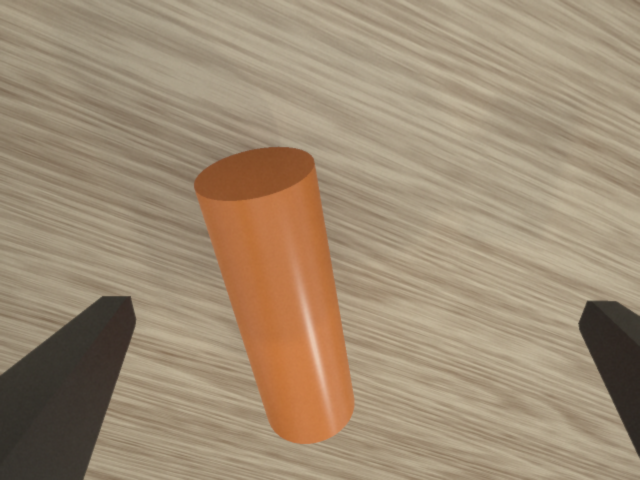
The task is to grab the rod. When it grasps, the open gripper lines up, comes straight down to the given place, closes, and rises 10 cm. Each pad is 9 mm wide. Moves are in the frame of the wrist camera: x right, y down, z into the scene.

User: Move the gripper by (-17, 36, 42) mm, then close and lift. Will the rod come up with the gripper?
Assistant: No

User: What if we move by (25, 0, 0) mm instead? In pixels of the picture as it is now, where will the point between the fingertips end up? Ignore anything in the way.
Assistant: (467, 310)

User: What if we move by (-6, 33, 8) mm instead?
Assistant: (331, 439)
